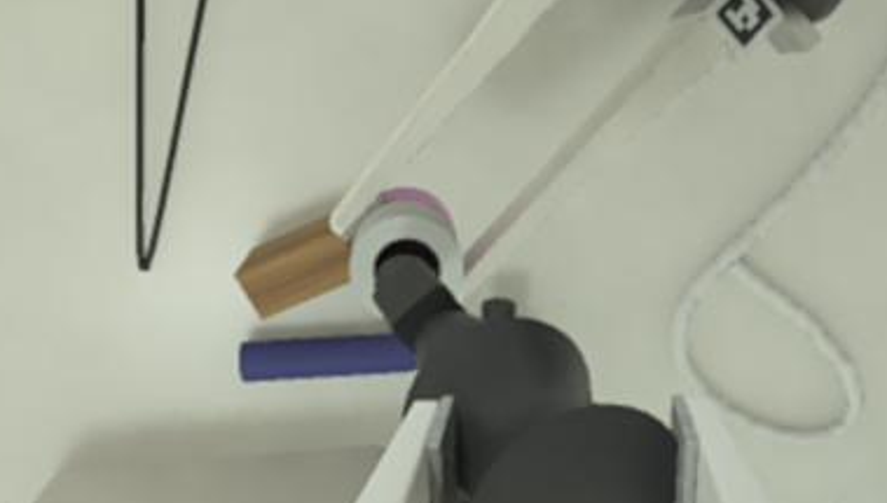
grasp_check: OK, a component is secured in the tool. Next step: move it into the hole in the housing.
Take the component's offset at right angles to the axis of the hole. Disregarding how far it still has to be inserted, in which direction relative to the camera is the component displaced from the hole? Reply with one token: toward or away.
toward
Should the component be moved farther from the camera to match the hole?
Yes
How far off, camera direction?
1.0 mm too close to the camera.
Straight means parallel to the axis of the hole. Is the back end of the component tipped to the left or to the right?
right
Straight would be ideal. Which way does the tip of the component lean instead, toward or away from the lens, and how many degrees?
Toward the lens, 2°
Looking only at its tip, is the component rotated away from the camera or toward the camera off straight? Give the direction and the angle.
Toward the camera, 2°
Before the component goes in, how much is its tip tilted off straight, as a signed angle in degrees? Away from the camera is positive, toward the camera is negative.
-2°
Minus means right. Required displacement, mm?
-1.0 mm
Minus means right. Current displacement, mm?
1.0 mm
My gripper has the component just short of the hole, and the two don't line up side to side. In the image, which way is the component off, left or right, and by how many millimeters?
Left, 1.0 mm
